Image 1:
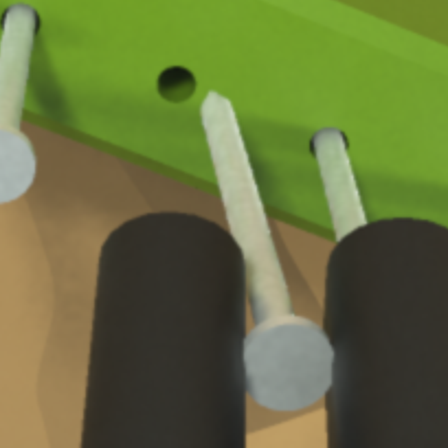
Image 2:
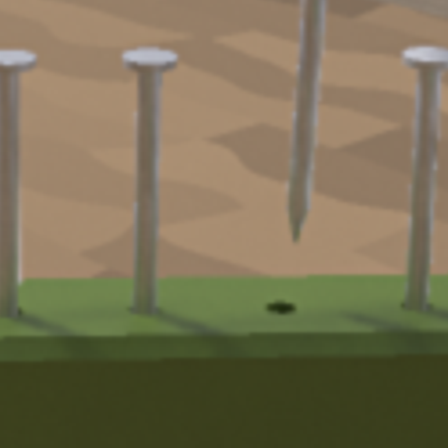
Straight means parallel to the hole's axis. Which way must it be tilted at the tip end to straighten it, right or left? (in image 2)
right

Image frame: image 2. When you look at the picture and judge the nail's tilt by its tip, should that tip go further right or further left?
The tip should go further right.

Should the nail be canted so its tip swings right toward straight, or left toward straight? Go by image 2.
Right

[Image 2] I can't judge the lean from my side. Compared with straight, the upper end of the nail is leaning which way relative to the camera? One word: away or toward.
away

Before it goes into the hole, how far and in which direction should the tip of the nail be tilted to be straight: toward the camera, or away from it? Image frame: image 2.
3° away from the camera

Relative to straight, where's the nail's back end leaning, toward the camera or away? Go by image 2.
It's leaning away from the camera.

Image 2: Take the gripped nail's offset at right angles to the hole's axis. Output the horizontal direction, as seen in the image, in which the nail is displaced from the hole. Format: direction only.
right

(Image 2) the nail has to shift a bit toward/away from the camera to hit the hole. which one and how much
toward, 3 mm

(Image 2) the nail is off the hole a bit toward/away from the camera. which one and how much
away, 3 mm

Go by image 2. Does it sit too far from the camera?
Yes.
